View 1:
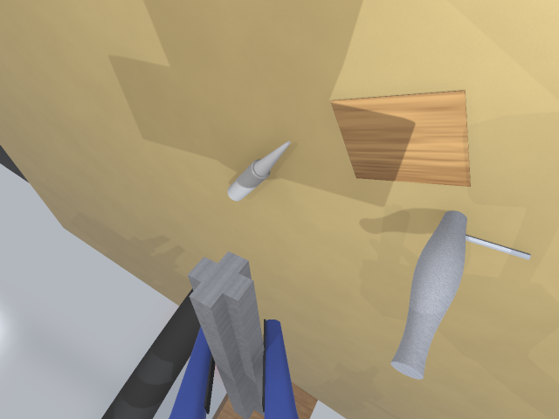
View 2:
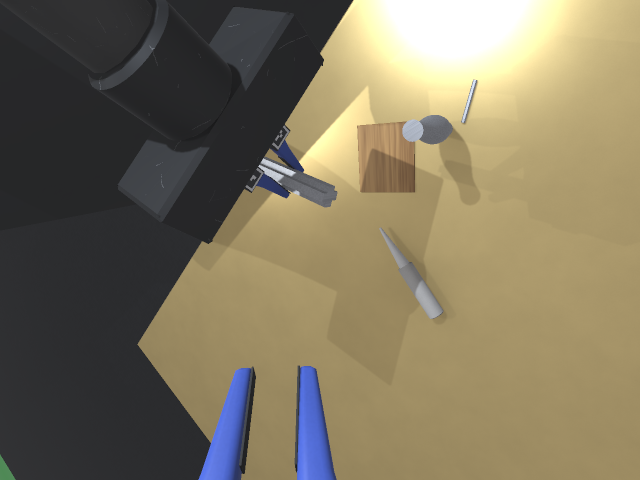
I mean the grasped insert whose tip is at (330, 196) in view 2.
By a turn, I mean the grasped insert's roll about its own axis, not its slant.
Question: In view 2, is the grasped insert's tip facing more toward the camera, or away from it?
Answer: toward
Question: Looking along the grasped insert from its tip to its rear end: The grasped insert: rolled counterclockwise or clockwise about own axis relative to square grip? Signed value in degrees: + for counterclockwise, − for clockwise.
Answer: 31.2
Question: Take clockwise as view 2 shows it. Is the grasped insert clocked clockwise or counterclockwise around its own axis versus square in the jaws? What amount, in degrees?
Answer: counterclockwise, 31.2 deg
